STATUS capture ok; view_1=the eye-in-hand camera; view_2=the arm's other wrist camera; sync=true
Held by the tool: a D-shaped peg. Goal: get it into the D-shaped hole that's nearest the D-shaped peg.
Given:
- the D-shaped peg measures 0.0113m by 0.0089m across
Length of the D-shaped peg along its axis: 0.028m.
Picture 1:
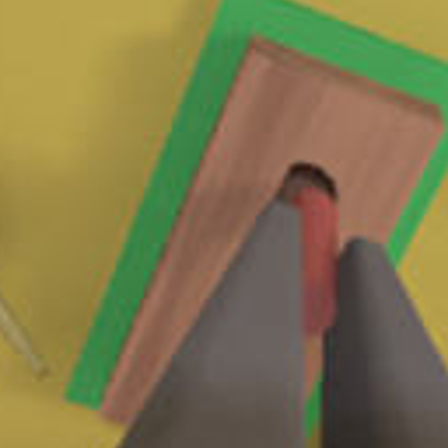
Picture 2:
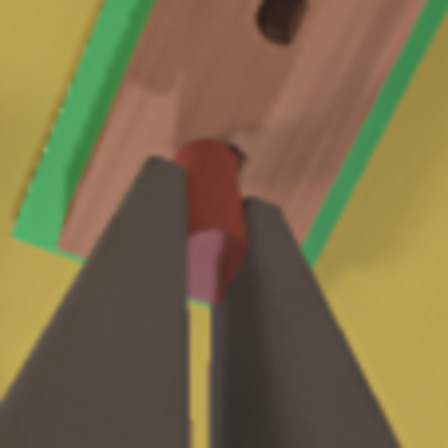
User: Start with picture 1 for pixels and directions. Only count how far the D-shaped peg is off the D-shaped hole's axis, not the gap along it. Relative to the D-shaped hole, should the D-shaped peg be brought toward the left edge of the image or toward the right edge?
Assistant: It should be brought toward the left edge.

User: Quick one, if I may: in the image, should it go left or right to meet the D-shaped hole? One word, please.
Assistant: left

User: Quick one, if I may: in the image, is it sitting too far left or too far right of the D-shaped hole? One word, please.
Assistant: right

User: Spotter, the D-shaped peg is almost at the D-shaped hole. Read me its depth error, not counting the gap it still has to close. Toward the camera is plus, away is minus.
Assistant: -2.3 mm

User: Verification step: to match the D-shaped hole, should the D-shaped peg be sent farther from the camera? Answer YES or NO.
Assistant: NO

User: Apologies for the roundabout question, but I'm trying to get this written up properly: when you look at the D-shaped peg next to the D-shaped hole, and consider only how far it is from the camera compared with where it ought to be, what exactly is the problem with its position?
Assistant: It's too far from the camera
